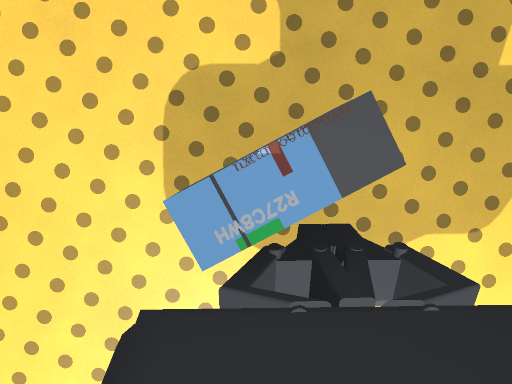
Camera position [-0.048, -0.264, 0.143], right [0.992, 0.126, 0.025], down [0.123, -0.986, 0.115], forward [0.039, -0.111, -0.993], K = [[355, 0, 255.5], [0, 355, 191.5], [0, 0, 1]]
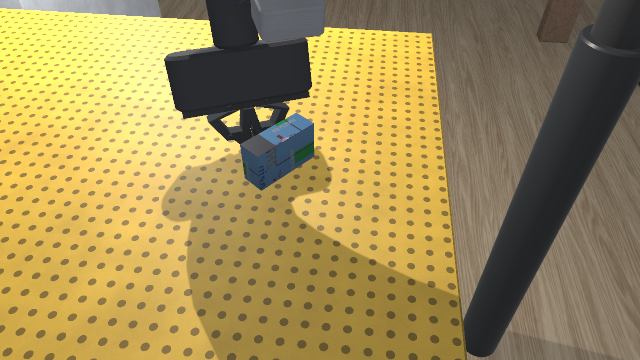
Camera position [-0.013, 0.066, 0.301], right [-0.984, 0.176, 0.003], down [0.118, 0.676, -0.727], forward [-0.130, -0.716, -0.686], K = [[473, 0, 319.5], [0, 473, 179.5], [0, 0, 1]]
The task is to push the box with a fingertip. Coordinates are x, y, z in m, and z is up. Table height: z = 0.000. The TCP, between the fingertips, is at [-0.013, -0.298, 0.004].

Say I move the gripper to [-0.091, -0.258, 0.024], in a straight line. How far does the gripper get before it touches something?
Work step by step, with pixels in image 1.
Path of the gripper's tip: [322, 245] to [118, 112]
Height above the table: 0.004 m to 0.024 m
After 0.007 m, a finger hits the box at [251, 235].
Answer: About 0.007 m

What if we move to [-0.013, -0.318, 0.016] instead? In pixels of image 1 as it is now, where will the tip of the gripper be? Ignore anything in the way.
[320, 305]

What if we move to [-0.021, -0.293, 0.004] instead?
[306, 230]
